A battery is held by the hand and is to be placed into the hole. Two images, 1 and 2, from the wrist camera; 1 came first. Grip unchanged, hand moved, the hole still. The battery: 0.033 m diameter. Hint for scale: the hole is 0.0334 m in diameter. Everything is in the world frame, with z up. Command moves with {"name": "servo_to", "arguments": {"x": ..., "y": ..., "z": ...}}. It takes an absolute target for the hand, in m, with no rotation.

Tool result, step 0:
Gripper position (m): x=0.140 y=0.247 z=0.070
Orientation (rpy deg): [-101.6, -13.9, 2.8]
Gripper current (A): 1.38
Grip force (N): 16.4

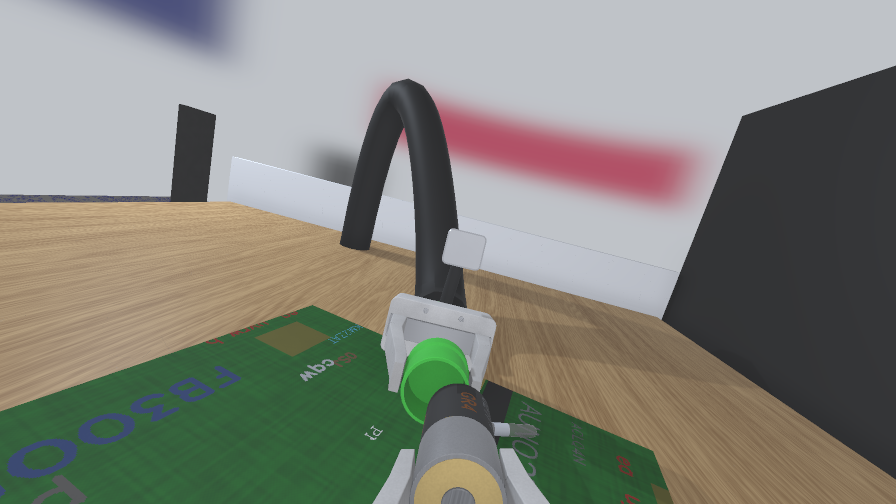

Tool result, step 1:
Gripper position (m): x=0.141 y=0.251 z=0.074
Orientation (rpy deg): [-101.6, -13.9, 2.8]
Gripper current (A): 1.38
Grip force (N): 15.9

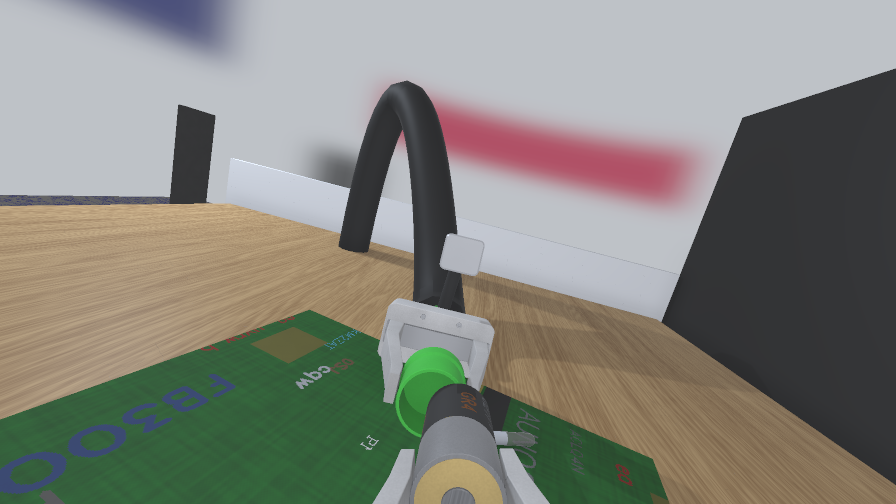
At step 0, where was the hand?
x=0.140 y=0.247 z=0.070

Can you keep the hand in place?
{"name": "servo_to", "arguments": {"x": 0.141, "y": 0.251, "z": 0.074}}
